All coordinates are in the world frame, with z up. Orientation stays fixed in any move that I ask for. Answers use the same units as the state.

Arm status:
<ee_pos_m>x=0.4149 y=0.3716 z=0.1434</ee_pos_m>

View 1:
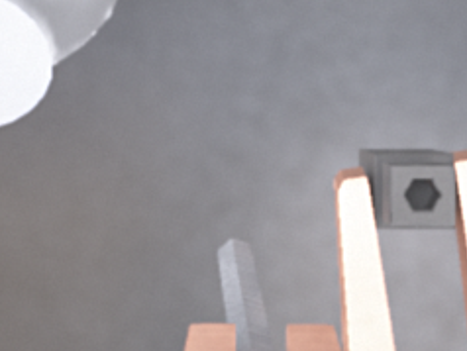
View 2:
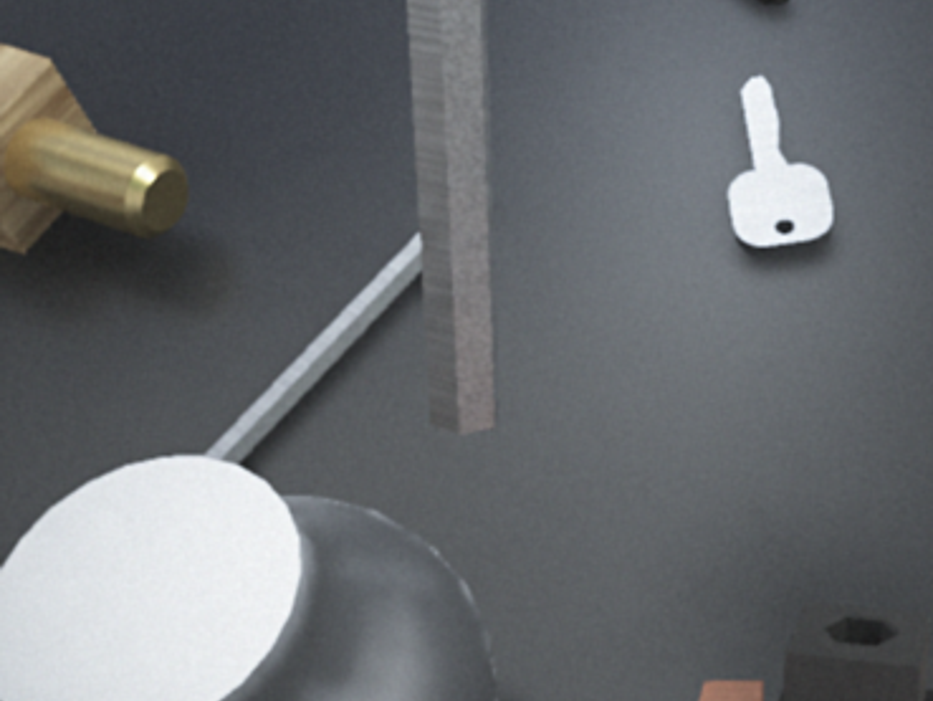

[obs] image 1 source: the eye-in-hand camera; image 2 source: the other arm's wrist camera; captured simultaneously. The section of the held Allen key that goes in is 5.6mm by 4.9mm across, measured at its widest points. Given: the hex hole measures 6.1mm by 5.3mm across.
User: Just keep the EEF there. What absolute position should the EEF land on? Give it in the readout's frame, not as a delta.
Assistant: x=0.4149 y=0.3716 z=0.1434
